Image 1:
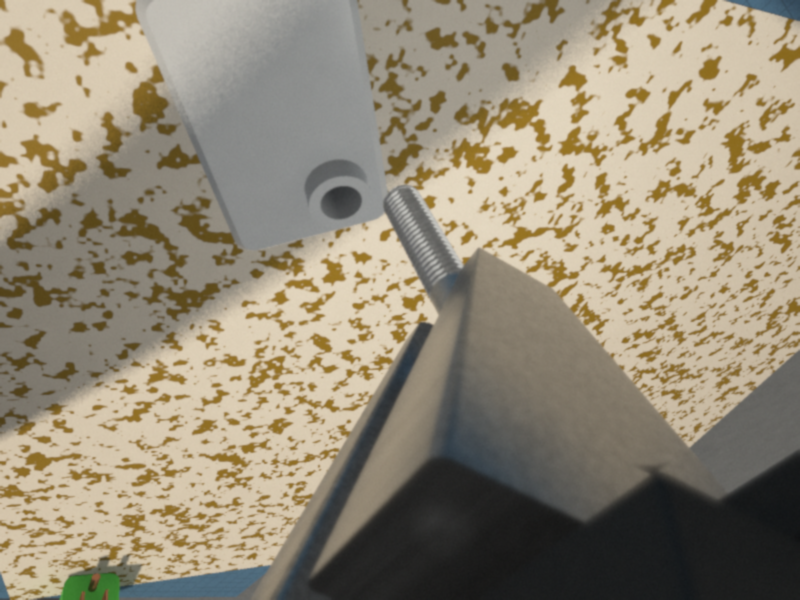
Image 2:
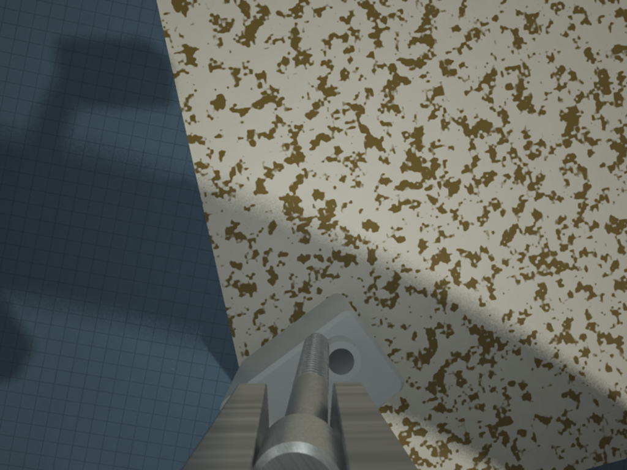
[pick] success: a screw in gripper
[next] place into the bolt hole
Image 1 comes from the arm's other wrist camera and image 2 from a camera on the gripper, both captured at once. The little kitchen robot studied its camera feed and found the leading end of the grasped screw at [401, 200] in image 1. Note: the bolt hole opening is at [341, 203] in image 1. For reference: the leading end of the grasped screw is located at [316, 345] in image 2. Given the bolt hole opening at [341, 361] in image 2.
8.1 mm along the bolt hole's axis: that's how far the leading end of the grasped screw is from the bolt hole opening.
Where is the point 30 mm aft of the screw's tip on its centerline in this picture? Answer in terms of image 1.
[443, 276]
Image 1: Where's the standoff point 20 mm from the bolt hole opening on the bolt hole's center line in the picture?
[357, 255]
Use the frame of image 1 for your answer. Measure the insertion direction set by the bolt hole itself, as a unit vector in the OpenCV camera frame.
[-0.25, -0.72, 0.64]
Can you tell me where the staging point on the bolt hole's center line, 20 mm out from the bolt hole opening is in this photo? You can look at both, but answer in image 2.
[349, 385]
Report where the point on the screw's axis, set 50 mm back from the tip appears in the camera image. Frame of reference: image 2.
[305, 426]
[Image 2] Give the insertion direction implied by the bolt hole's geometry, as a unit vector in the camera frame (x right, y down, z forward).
[-0.04, 0.00, 1.00]
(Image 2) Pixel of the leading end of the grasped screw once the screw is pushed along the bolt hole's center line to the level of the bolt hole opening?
[315, 338]
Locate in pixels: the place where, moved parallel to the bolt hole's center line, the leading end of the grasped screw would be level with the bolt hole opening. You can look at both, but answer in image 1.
[393, 181]
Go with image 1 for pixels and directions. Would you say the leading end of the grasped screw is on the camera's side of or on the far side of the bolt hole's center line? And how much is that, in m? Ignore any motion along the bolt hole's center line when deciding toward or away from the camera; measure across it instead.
camera's side, 0.0011 m
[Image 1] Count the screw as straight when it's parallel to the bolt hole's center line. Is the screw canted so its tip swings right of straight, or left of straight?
Left
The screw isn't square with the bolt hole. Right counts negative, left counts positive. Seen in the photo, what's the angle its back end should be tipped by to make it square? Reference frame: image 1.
4.3°
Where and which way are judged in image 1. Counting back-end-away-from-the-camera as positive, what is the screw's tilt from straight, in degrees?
-3.8 degrees
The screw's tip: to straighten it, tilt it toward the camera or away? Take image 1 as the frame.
Toward, by 3.8°.
